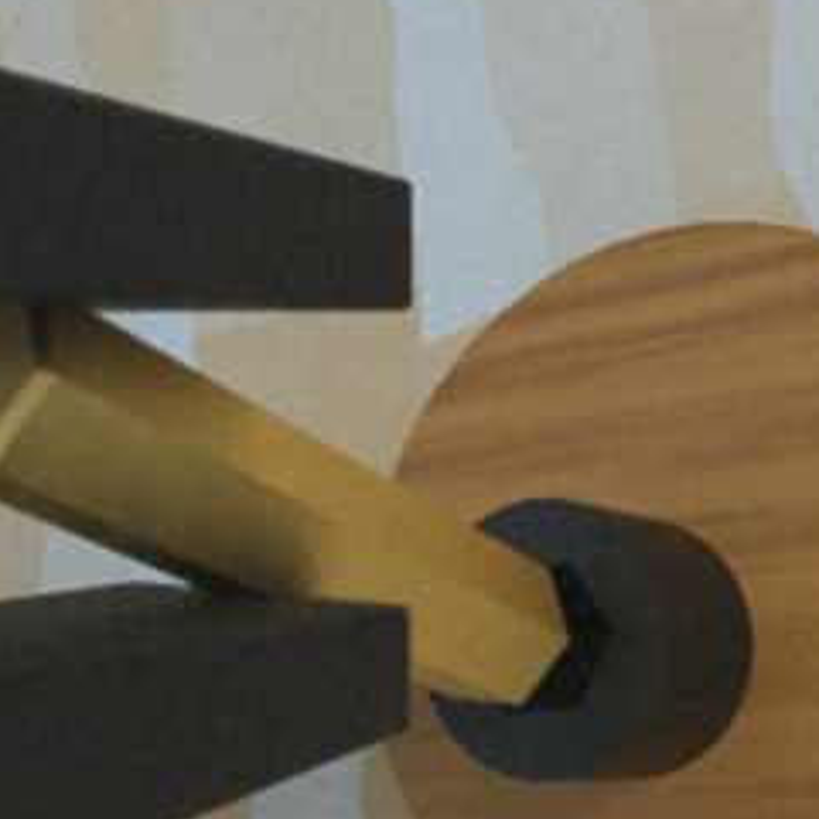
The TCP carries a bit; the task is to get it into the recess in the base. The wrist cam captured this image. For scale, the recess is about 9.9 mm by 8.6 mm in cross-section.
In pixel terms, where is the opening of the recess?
[539, 638]

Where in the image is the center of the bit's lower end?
[505, 636]

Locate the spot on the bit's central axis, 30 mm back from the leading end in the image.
[165, 468]

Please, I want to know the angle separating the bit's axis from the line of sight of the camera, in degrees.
35°

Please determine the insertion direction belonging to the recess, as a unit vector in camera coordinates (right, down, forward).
[0.53, 0.11, 0.84]

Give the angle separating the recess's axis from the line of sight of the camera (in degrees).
30°

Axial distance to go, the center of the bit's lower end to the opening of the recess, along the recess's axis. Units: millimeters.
3.7 mm

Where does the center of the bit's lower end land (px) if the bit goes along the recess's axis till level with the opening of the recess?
[538, 639]

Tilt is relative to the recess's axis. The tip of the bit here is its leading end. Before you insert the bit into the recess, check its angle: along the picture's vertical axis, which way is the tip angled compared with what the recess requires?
Down

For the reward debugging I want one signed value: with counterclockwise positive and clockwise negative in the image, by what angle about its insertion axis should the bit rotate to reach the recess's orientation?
10°

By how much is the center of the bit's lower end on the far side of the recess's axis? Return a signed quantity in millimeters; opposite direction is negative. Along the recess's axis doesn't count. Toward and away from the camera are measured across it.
0.0

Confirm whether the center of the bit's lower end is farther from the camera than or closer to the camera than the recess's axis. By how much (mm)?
0.0 mm

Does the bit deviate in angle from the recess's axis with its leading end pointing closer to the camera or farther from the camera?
Closer

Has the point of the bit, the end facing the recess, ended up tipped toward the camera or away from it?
Toward the camera
